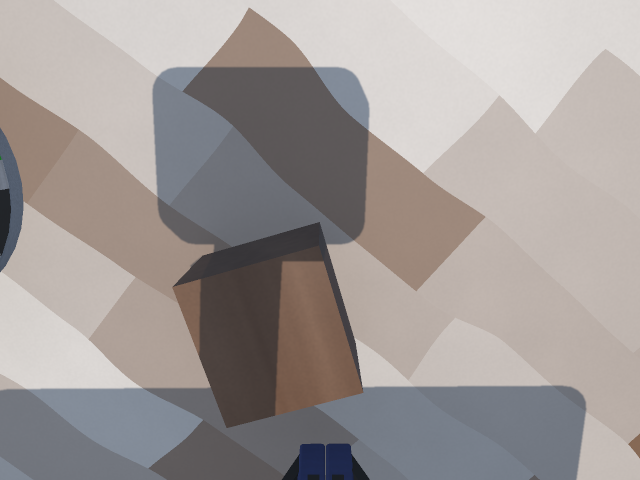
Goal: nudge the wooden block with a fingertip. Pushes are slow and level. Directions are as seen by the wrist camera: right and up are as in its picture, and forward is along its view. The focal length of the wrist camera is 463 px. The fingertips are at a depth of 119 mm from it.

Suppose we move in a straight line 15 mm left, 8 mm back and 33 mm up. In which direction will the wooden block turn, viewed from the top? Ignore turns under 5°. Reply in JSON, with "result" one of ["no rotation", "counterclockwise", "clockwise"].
{"result": "clockwise"}
